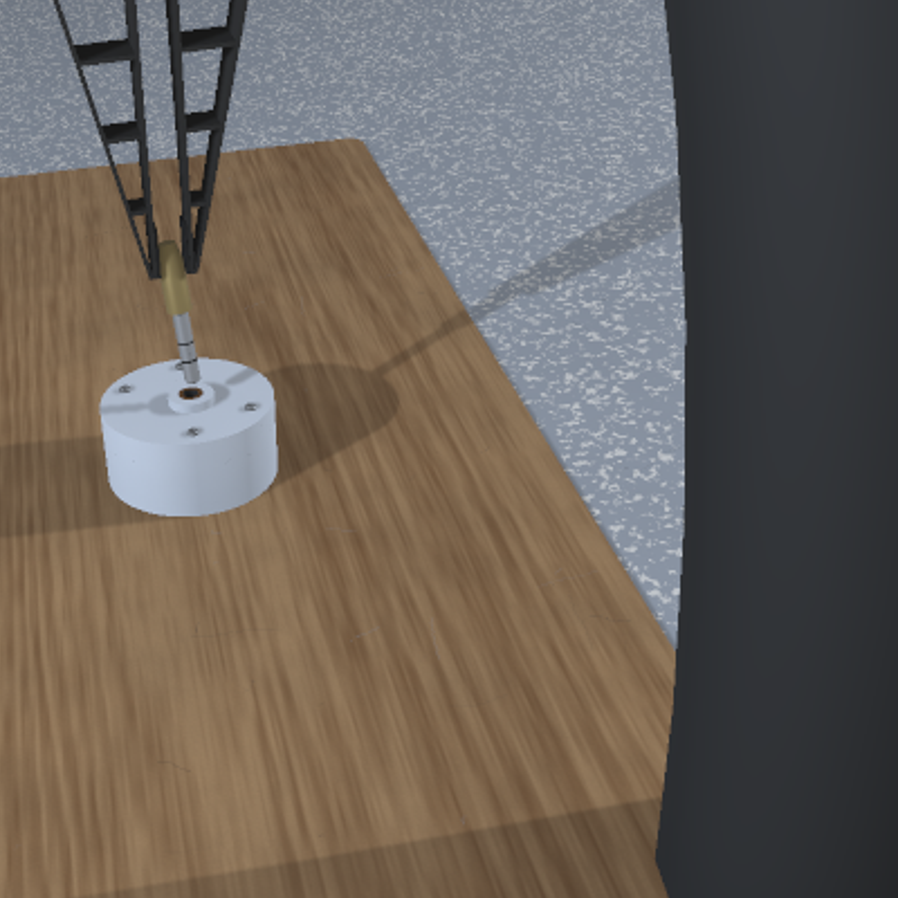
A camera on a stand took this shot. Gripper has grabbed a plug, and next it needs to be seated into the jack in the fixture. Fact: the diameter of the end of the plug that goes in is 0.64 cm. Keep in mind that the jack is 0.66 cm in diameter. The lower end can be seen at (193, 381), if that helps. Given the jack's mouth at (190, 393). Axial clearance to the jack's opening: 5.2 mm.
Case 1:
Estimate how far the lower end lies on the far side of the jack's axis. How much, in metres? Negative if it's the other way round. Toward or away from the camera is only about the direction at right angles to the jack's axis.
-0.0001
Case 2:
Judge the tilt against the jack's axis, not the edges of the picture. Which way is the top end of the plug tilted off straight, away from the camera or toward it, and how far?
Away from the camera, 7 degrees
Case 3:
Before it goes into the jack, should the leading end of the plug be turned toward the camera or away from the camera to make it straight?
away
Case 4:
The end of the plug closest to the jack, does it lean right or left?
It leans right.
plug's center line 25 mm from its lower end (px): (181, 322)
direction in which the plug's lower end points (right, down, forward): [0.18, 0.87, 0.45]
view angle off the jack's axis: 61°
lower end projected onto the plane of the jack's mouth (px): (194, 393)
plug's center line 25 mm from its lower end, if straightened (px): (188, 324)
